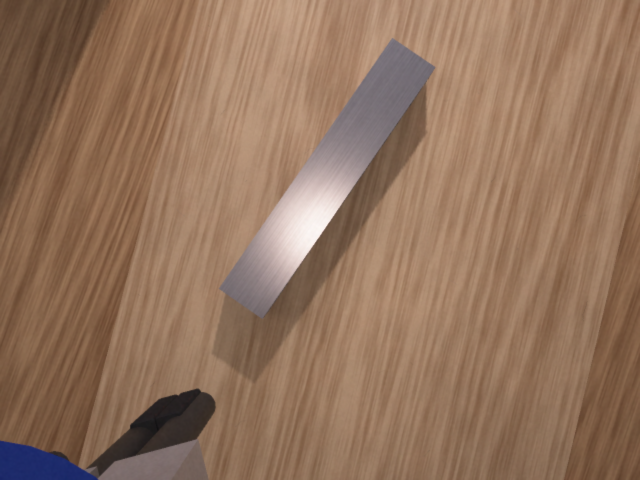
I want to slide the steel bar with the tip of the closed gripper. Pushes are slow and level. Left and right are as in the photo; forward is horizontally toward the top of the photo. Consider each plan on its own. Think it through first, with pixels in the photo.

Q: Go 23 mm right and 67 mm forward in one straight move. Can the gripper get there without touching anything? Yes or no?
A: Path of the gripper's tip: (183, 410) to (247, 228)
Height above the table: 124 mm to 124 mm
Nothing is in the way.
Answer: Yes

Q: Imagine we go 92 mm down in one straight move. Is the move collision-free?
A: Path of the gripper's tip: (183, 410) to (226, 361)
Height above the table: 124 mm to 33 mm
Nothing is in the way.
Answer: Yes.

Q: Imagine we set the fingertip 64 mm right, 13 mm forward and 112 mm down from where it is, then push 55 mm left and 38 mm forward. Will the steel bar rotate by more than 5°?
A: Center of mass: (327, 180)
Path: (344, 332) to (249, 266)
Looking along the push, its line passes 67 mm left of the center of mass.
Pushing on the left turns it clockwise.
Answer: Yes.

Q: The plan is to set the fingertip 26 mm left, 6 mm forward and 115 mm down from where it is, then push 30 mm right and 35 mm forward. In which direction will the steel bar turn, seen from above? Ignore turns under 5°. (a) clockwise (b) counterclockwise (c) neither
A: Center of mass: (327, 180)
Path: (188, 342) to (240, 282)
The line of the push goes through the center of mass.
That leaves almost no lever to turn it.
Answer: c

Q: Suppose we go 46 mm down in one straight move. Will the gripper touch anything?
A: Path of the gripper's tip: (183, 410) to (209, 381)
Height above the table: 124 mm to 78 mm
Nothing is in the way.
Answer: No.

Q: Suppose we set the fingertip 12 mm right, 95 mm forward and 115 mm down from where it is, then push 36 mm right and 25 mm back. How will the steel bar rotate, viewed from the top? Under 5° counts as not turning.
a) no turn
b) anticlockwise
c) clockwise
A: Center of mass: (327, 180)
Path: (255, 191) to (317, 233)
Looking along the push, its line passes 29 mm right of the center of mass.
Pushing on the right turns it counterclockwise.
Answer: b
